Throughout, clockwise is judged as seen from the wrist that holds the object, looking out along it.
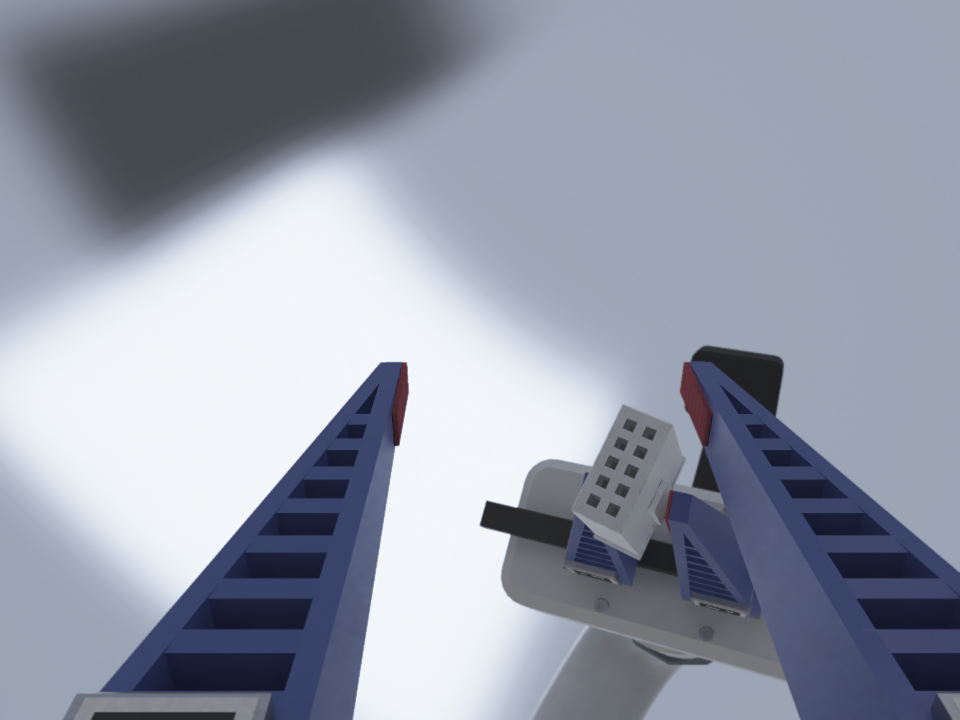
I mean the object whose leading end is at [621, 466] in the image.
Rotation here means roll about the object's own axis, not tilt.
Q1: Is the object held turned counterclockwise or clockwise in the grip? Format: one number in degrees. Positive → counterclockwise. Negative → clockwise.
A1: 13

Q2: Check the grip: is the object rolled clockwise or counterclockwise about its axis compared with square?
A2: Counterclockwise
